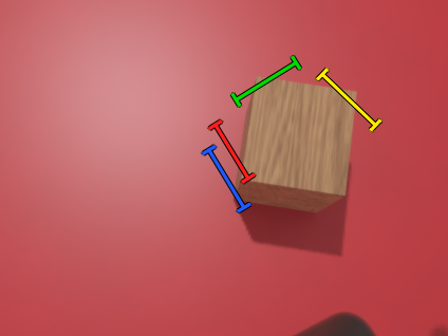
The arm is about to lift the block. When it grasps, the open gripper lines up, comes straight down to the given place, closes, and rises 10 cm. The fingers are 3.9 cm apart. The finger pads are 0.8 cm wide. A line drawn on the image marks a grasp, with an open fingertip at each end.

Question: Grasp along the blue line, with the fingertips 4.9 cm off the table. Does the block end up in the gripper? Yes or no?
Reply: No
